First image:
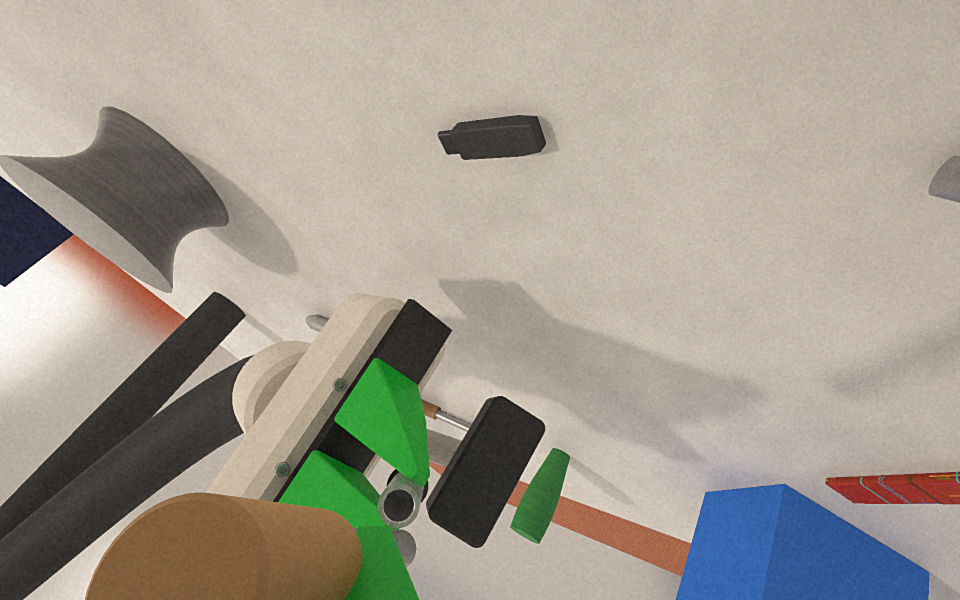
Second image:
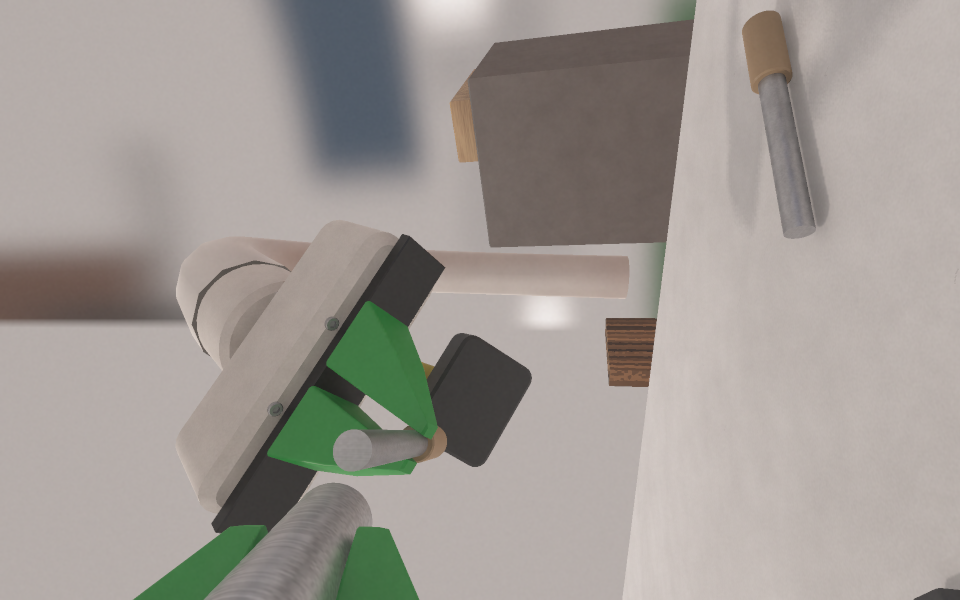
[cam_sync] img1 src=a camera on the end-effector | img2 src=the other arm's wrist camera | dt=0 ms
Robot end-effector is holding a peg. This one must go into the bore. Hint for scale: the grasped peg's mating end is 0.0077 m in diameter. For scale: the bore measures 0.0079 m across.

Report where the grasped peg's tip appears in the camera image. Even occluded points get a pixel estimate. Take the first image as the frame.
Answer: (398, 549)
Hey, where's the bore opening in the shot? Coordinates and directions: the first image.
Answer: (398, 505)
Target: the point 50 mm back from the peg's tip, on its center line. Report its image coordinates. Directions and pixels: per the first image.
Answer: (322, 563)
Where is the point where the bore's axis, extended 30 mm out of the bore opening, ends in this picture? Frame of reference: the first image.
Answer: (386, 532)
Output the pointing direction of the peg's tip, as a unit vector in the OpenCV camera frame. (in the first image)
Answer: [0.02, 0.43, 0.90]
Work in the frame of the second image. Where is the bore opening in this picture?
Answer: (332, 523)
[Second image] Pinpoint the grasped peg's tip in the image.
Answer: (352, 450)
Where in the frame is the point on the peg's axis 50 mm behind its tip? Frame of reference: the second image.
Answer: (412, 443)
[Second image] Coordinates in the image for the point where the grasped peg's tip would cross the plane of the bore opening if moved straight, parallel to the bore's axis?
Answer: (312, 492)
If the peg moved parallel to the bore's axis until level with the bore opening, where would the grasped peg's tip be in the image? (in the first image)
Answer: (406, 524)
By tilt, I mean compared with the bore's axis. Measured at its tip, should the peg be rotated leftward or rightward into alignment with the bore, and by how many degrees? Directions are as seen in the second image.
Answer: Rightward, 7°
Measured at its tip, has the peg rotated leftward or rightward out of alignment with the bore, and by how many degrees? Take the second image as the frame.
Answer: Leftward, 7°
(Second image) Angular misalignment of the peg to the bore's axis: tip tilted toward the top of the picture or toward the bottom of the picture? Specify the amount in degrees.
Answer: Up, 11 deg
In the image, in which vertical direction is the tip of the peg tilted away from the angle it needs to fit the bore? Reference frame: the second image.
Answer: Up
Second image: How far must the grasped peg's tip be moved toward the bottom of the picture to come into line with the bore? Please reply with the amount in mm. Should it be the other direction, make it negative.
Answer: 4
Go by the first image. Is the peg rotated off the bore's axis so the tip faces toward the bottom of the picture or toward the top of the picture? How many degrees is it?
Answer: Down, 12 deg
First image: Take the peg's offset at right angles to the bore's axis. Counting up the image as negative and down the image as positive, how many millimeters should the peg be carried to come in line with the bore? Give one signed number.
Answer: -5 mm
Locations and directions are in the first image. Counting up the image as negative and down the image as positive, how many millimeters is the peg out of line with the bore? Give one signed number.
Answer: +5 mm
